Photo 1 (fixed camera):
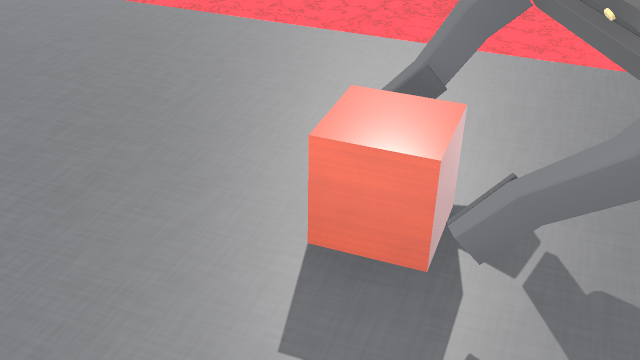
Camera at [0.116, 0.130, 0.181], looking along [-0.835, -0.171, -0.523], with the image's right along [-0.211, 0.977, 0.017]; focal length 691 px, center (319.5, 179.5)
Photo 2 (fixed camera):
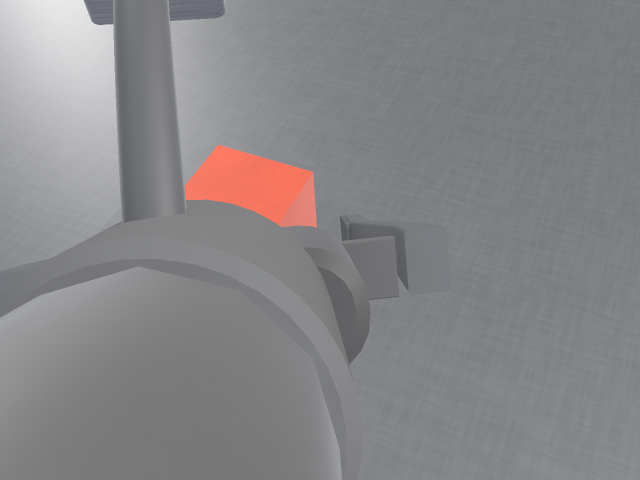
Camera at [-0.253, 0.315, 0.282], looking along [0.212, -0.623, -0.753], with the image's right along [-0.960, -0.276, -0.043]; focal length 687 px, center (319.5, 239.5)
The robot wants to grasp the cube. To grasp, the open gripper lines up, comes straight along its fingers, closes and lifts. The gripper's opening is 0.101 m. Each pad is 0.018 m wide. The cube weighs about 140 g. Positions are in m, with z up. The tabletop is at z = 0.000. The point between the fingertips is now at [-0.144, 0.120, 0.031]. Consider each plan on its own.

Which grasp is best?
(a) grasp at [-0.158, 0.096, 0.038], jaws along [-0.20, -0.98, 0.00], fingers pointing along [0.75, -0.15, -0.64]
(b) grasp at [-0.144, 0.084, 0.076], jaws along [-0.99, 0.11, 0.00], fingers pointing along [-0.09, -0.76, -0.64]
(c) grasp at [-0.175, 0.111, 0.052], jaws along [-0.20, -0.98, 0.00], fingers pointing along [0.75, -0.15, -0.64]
(a)

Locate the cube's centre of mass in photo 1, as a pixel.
[387, 173]

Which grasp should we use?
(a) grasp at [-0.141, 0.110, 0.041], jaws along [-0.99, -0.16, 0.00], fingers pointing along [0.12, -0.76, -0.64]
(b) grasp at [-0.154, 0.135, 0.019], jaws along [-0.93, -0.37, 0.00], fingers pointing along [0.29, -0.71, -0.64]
(a)

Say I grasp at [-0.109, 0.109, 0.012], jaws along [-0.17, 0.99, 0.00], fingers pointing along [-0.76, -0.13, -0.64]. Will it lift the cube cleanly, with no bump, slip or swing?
No

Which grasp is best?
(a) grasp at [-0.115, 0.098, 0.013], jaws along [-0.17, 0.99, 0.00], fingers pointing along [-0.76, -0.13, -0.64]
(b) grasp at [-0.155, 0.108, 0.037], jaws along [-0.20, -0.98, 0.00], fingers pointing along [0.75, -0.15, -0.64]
(b)

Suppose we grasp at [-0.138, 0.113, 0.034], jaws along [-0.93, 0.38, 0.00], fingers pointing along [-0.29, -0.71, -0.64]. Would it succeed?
Yes

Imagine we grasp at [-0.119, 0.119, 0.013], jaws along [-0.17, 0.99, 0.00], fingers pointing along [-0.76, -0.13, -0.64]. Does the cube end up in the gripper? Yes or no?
No

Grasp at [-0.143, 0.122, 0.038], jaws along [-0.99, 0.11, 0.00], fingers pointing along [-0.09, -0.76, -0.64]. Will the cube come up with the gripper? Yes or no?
Yes

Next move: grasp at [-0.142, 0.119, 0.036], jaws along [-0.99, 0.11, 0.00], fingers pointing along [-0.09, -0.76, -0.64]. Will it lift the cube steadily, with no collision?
Yes
